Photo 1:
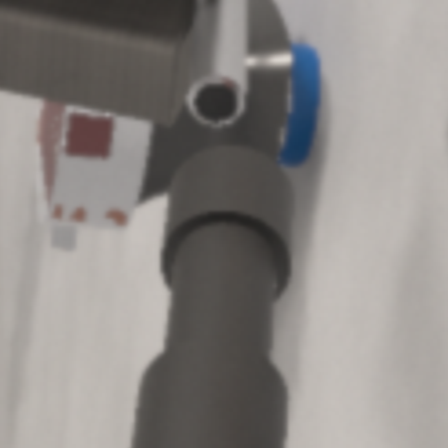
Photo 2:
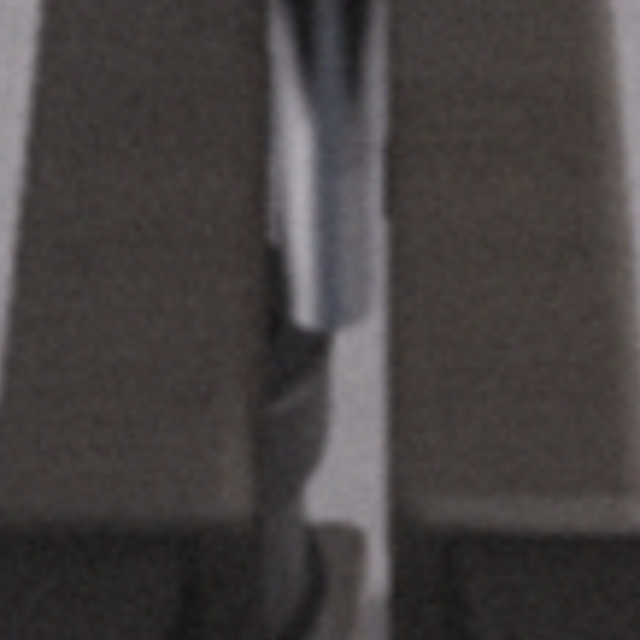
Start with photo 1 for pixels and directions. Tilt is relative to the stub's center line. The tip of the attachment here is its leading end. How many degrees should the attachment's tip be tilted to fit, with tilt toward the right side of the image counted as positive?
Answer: -2°
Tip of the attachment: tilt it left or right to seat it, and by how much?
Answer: Left by 2°
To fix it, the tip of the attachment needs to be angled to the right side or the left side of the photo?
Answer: It needs to be angled to the left side.
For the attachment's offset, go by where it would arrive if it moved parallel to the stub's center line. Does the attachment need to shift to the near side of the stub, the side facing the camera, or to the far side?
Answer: near
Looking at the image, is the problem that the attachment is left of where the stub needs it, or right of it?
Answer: It's right of it.
